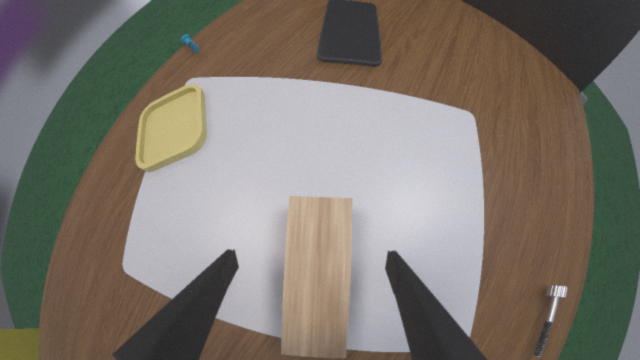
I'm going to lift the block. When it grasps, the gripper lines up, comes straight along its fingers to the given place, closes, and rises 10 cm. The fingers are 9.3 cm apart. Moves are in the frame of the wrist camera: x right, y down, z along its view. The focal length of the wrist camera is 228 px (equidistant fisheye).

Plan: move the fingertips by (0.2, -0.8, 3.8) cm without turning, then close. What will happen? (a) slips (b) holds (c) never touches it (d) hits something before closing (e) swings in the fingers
b

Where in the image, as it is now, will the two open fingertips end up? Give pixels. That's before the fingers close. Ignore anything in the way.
(255, 233) and (375, 233)

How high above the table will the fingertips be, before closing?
1.3 cm
